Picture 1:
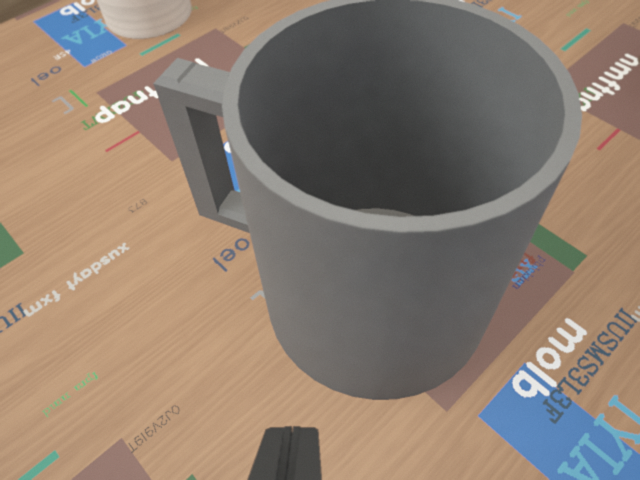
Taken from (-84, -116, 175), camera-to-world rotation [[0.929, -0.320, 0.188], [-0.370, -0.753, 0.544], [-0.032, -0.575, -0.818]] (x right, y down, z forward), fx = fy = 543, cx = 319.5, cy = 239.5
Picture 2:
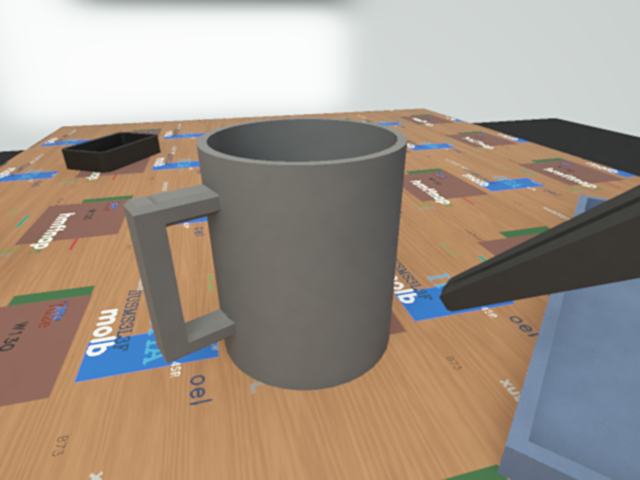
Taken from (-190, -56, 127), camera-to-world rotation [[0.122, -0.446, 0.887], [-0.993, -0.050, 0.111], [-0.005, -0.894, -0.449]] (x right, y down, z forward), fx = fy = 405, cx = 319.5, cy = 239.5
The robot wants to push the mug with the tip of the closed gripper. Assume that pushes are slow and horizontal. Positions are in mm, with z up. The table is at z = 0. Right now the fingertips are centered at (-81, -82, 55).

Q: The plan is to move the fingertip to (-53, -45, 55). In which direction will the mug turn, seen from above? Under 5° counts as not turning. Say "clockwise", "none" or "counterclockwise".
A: none
